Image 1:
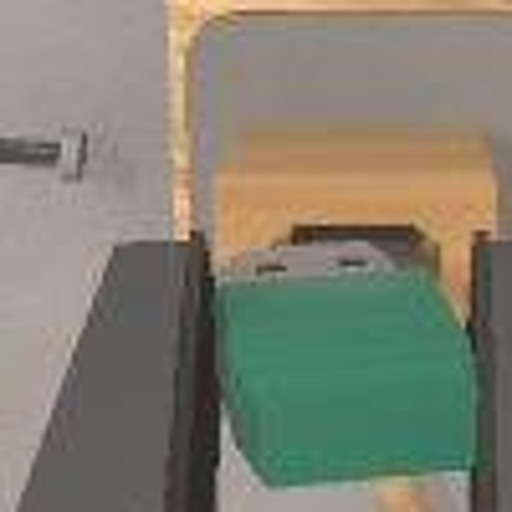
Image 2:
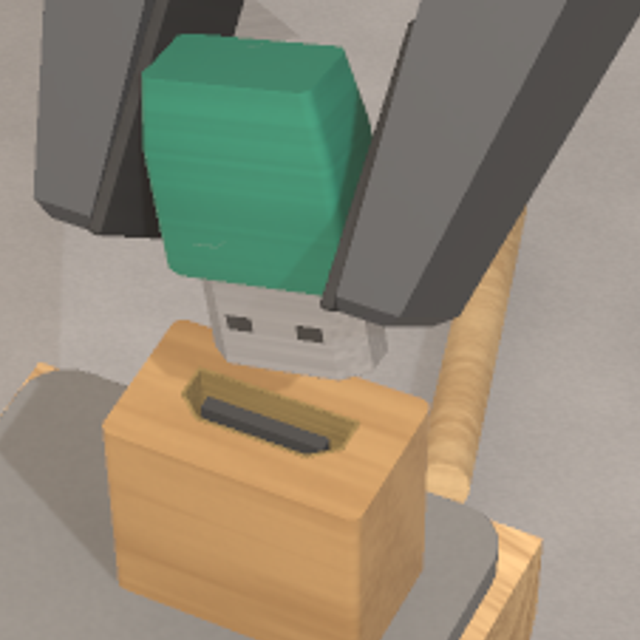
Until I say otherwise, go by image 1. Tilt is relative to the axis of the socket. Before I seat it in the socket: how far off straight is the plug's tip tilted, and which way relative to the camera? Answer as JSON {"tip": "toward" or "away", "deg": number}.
{"tip": "toward", "deg": 5.5}
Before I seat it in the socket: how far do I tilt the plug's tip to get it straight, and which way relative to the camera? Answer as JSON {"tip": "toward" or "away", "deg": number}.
{"tip": "away", "deg": 5.5}
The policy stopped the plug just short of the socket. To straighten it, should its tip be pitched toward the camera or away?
Its tip should be pitched away from the camera.
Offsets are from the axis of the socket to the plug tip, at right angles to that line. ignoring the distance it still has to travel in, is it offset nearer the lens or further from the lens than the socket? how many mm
nearer the lens, 1 mm
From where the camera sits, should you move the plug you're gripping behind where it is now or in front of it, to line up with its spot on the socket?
Behind
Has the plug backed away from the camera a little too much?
No
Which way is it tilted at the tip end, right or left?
left
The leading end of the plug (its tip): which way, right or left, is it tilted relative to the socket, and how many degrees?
Left, 13.8°
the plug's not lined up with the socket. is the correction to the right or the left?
to the right
